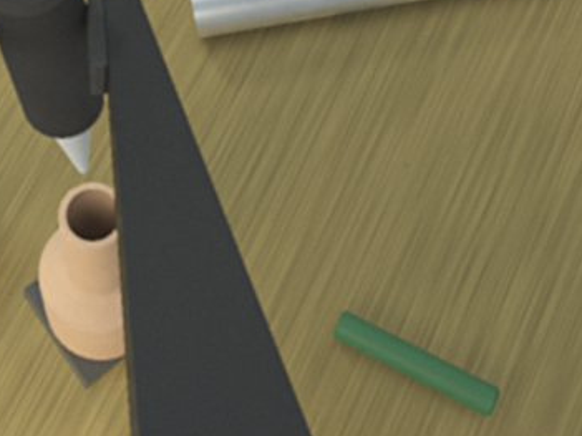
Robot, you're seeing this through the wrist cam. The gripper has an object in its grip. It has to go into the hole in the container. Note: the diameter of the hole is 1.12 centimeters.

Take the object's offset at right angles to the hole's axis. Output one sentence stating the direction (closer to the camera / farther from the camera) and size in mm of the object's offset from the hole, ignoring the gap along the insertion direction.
The object is 4.6 mm closer to the camera.
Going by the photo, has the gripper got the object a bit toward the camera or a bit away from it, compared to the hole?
A bit toward the camera, 4.6 mm.
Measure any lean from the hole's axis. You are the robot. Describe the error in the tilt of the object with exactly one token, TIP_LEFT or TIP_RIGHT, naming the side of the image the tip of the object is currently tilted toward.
TIP_RIGHT
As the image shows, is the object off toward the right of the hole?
No
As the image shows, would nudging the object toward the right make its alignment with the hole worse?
No
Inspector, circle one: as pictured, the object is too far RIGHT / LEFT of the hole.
Left
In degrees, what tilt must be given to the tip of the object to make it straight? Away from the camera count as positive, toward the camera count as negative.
-2°
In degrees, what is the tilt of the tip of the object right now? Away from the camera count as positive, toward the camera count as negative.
+2°
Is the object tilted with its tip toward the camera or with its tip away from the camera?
It's tilted 2° with its tip away from the camera.
